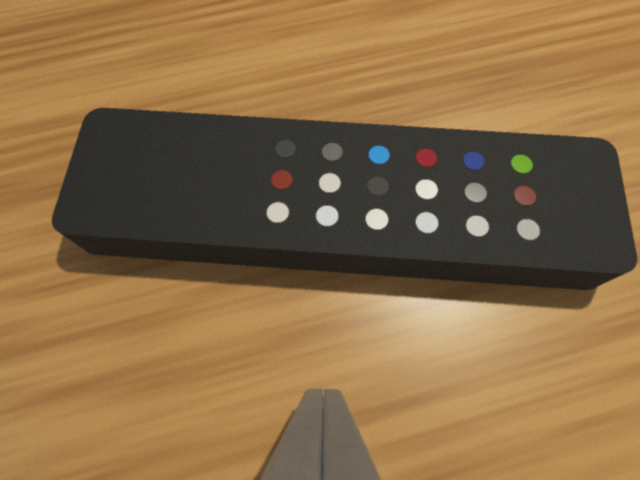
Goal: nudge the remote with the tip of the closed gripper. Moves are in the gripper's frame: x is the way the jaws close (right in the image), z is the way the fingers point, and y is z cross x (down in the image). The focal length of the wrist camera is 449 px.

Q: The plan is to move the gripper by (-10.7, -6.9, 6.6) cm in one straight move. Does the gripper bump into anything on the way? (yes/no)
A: yes

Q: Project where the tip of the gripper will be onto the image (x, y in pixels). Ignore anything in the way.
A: (44, 116)

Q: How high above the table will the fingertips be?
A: 1.2 cm
